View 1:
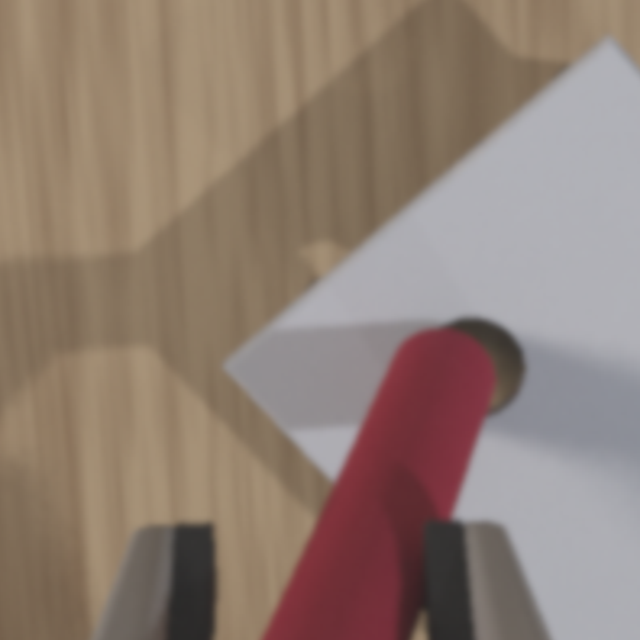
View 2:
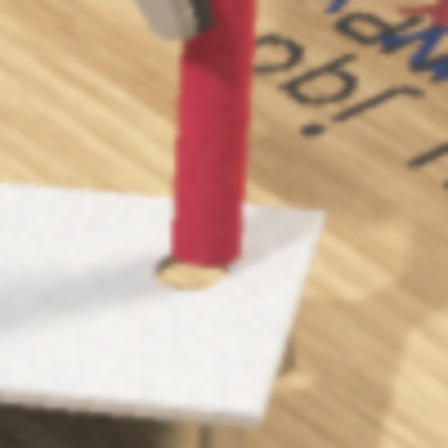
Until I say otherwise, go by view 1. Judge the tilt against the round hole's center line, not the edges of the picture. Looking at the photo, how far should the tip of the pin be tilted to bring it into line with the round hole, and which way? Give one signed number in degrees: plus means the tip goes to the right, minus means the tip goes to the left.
-12°
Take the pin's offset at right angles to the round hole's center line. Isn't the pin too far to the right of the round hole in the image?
No
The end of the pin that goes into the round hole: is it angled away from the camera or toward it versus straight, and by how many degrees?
Toward the camera, 5°
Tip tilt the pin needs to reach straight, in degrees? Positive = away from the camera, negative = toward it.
+5°
